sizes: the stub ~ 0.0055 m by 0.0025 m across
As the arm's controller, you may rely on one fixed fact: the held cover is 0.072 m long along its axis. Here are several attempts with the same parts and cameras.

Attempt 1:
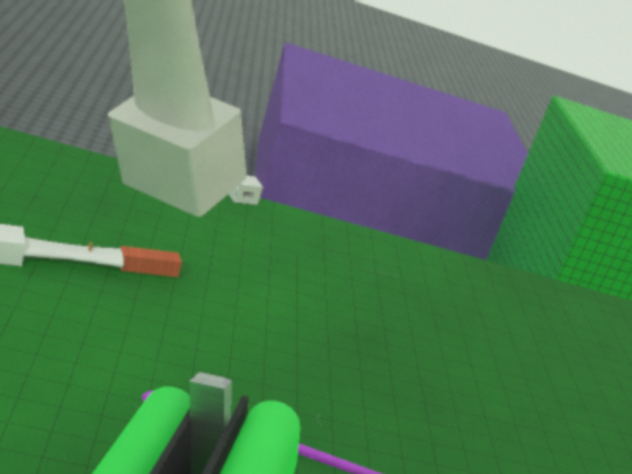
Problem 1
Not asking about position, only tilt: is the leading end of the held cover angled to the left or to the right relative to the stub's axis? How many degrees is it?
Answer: 6.5° right
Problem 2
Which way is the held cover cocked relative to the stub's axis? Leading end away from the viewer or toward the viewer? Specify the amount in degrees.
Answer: 18.3° away
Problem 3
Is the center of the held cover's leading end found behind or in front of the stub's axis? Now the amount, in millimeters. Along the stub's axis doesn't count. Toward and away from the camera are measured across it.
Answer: 1.8 mm behind
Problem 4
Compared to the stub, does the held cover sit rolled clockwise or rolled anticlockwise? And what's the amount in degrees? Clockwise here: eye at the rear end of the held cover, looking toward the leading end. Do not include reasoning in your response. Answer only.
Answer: 15.4° clockwise
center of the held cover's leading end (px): (185, 181)
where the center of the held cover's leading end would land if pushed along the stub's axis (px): (186, 371)
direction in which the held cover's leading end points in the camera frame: [-0.04, 0.67, 0.74]

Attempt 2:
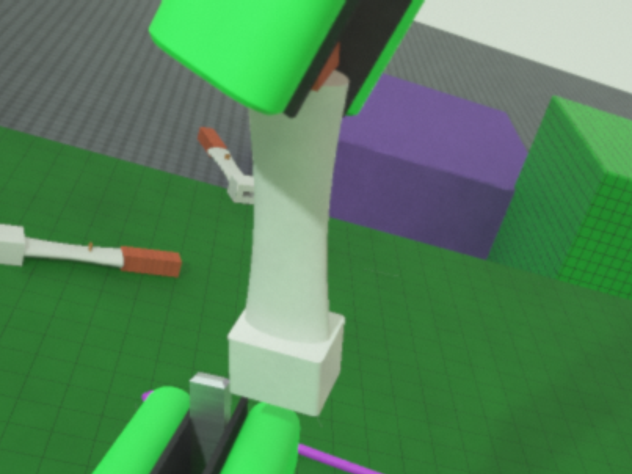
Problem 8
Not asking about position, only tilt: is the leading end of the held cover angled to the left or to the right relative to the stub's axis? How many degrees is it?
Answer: 1.3° right
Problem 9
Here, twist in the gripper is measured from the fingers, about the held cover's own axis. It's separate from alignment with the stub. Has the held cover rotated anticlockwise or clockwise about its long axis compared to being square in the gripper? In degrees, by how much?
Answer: 2.0° anticlockwise
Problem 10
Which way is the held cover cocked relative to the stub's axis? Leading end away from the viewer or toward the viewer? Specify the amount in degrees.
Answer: 14.9° away
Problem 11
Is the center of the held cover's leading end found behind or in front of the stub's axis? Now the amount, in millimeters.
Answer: 4.0 mm in front
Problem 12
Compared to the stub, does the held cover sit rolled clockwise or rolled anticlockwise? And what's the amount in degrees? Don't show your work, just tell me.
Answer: 0.0°
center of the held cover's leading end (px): (285, 381)
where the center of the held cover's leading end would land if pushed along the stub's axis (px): (285, 392)
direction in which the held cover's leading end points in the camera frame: [-0.10, 0.72, 0.69]
